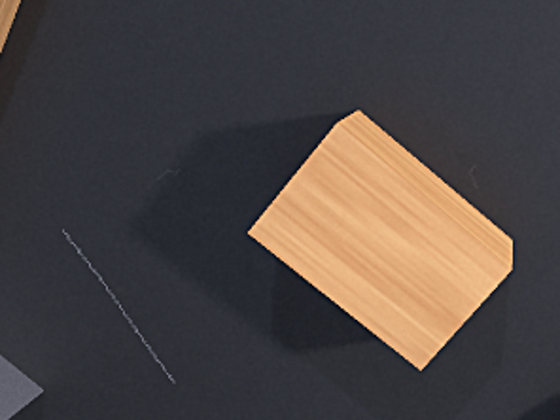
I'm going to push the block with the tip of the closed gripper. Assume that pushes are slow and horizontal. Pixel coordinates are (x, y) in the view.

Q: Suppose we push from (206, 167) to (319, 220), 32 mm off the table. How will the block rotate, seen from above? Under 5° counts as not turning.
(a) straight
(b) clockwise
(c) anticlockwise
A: a
